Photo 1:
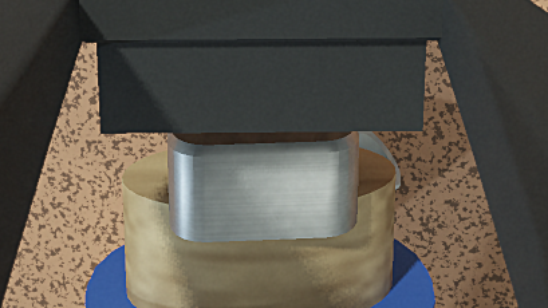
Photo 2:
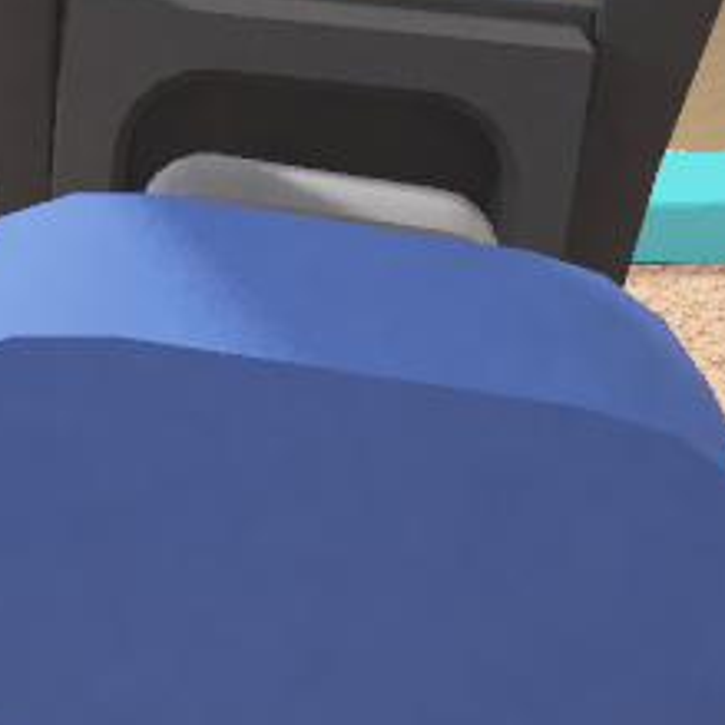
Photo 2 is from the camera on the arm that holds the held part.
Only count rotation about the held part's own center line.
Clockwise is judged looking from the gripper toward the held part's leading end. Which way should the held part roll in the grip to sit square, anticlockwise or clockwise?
anticlockwise
